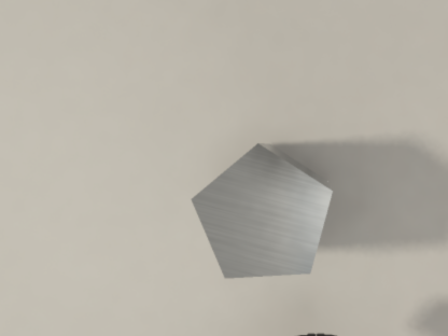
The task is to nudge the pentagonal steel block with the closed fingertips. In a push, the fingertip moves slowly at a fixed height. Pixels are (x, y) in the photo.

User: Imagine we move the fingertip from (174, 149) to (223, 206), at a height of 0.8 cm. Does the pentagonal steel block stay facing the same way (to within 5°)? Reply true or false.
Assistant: false
